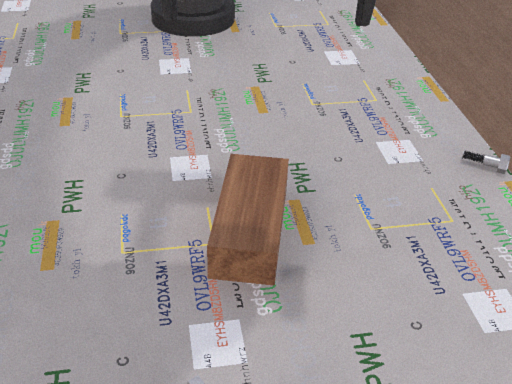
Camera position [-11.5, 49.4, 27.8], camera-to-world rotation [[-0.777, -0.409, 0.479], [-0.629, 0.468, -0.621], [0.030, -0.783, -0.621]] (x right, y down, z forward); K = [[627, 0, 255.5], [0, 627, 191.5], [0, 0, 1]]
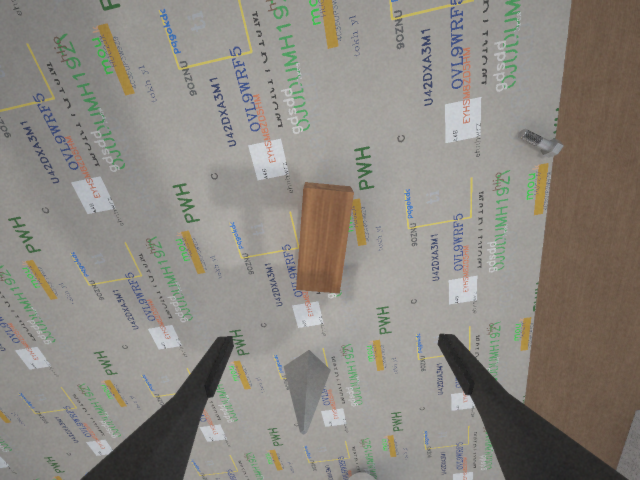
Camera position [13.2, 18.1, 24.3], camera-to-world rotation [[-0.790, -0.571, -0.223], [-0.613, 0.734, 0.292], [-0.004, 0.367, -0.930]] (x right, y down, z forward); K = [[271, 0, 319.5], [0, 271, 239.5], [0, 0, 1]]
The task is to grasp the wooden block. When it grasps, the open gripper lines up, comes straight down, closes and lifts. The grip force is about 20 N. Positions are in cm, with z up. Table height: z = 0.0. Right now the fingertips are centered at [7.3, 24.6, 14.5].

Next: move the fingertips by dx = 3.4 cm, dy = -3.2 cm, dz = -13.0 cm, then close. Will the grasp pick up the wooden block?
No

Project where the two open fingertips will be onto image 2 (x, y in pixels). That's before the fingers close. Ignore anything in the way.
[265, 186] and [376, 184]

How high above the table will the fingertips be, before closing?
1.5 cm

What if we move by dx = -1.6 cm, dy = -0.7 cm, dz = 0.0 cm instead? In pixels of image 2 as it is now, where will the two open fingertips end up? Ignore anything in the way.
[271, 347] and [474, 345]

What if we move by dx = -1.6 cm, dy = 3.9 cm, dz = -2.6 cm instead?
[235, 363] and [390, 361]

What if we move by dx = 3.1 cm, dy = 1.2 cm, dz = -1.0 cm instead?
[171, 308] and [365, 306]

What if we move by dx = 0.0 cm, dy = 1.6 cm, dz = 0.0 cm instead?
[215, 361] and [412, 360]
